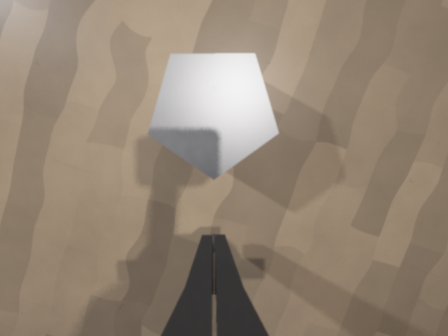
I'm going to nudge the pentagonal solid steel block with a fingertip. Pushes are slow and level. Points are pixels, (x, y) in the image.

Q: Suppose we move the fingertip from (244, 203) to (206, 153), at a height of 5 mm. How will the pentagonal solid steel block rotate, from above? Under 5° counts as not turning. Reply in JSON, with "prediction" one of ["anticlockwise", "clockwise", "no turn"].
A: {"prediction": "clockwise"}
